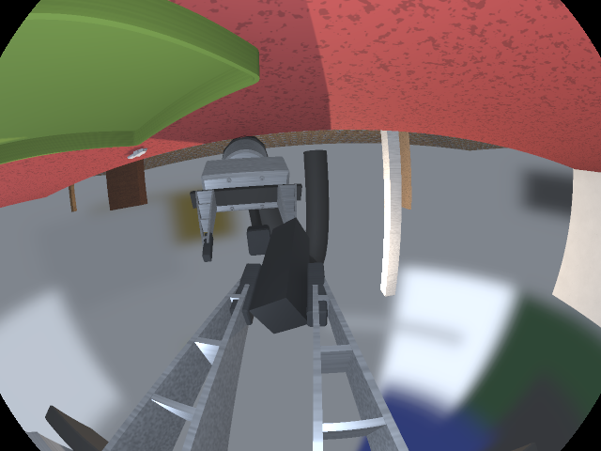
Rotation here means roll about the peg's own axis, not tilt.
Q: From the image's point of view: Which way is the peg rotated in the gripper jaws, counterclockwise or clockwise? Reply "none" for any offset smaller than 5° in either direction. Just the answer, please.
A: counterclockwise

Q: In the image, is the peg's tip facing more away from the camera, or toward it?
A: away

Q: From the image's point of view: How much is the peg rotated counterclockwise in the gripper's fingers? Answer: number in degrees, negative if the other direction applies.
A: 27
